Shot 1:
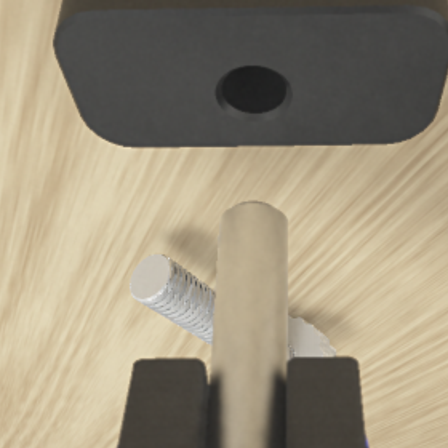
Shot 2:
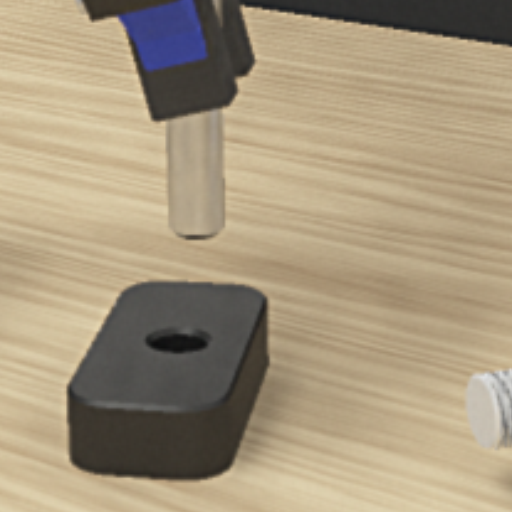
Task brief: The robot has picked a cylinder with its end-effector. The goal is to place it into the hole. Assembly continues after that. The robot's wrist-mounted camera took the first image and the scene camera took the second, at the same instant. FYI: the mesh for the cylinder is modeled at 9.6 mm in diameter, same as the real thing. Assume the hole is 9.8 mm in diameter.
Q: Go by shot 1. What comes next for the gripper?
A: Shift the cylinder 4 mm closer to the camera. Then slide it straight in.
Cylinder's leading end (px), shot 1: (254, 215)
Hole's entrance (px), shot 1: (254, 95)
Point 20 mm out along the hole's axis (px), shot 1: (251, 204)
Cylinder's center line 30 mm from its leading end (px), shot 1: (247, 424)
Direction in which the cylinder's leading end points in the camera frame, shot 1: [0.00, -0.88, 0.47]
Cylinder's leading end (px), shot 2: (196, 233)
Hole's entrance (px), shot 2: (178, 340)
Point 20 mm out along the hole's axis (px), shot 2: (175, 228)
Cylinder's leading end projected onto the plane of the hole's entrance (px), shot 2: (199, 340)
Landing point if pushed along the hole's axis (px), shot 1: (256, 111)
